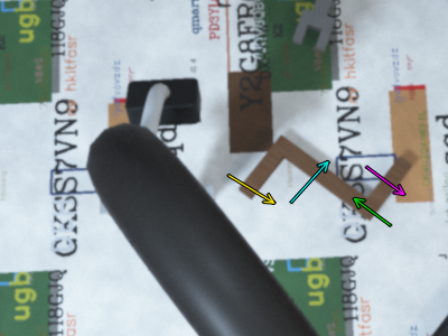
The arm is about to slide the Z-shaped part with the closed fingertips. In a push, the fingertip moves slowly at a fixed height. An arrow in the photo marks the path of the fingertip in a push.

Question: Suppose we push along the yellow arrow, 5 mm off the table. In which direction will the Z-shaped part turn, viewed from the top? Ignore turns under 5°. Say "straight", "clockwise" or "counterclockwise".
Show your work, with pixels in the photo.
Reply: The push goes from (228, 175) to (273, 202).
In the photo, it goes mostly right.
The center of mass is at (325, 177).
The push's line passes below the center of mass.
Pushing right, below the center of mass, turns it counterclockwise.
Answer: counterclockwise
